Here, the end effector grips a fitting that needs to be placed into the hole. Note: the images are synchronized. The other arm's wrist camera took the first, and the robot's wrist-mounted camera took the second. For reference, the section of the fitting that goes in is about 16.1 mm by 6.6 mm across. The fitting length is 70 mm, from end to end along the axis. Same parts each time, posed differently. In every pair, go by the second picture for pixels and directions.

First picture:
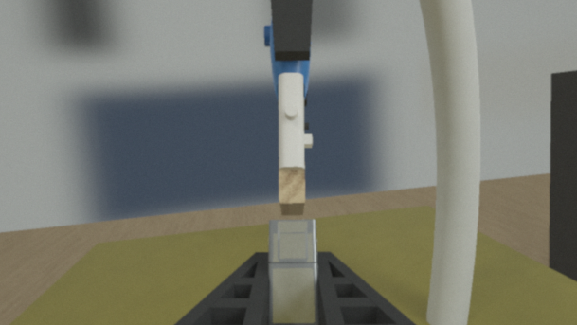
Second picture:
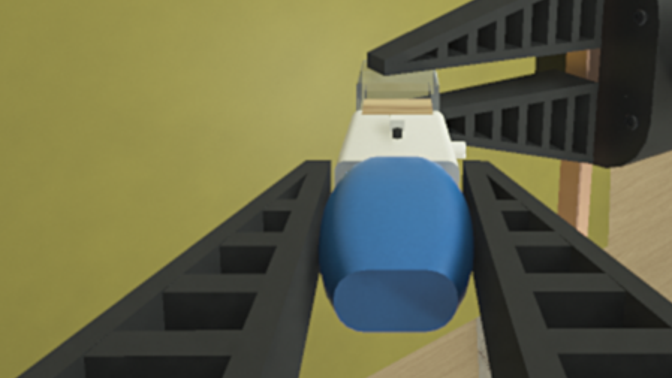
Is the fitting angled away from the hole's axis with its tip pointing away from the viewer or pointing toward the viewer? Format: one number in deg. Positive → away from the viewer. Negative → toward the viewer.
0
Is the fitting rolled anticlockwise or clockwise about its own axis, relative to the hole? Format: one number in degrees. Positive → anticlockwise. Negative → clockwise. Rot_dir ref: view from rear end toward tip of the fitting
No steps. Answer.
0
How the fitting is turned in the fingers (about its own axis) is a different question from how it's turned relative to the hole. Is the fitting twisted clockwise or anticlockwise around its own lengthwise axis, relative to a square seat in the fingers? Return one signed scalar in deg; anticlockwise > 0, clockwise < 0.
0
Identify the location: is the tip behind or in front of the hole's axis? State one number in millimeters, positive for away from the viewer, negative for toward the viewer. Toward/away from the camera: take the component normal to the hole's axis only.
0
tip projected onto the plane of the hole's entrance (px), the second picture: (397, 105)

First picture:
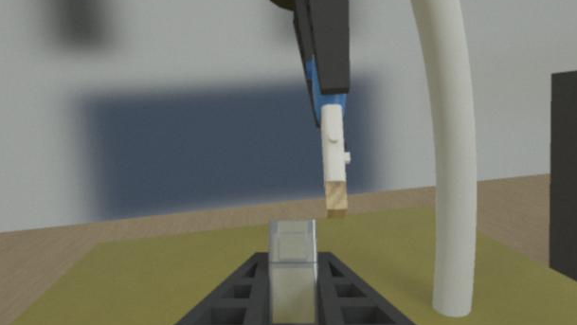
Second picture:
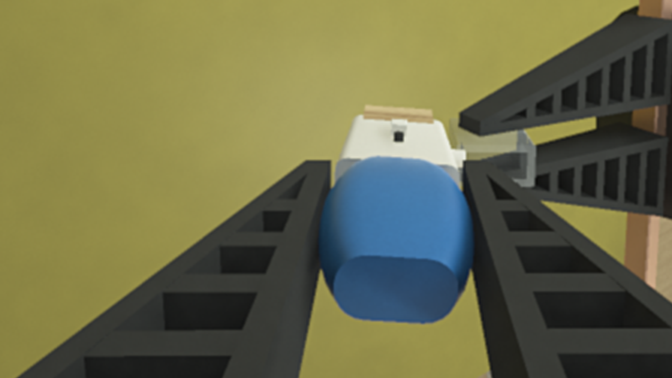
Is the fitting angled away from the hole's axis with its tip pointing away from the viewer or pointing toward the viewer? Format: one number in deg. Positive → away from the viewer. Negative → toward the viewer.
0
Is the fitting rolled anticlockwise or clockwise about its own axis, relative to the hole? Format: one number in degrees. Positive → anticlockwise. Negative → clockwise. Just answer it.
-4
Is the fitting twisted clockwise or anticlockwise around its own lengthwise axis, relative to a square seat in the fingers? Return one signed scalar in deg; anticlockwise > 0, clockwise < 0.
-4
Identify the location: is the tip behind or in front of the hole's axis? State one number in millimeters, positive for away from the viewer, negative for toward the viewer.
-21
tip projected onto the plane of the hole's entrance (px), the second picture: (397, 109)

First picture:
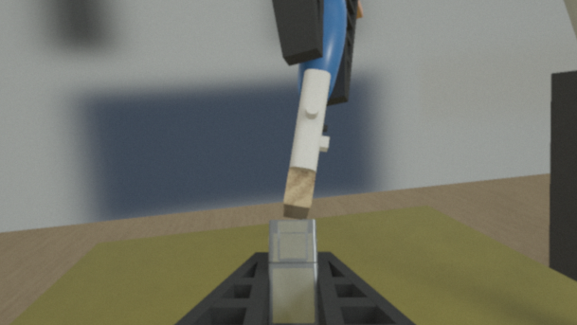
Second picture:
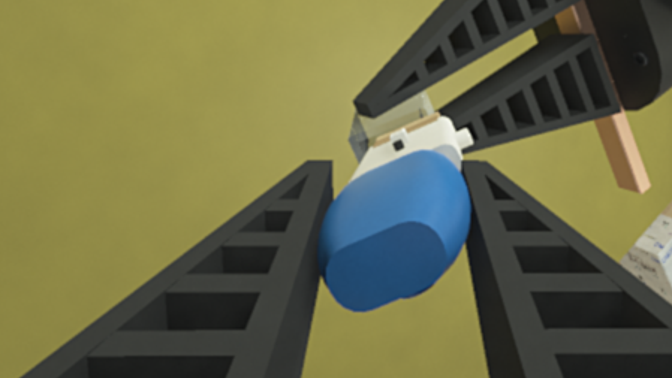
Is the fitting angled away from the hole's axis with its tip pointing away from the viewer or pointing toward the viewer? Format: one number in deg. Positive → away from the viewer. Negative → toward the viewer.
9
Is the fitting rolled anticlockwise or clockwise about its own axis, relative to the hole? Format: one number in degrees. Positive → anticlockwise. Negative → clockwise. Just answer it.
2
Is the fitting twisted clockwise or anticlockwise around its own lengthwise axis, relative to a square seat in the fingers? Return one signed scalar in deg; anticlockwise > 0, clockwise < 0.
25
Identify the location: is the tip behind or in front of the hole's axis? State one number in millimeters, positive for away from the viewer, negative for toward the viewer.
-3
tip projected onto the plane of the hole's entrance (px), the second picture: (413, 132)
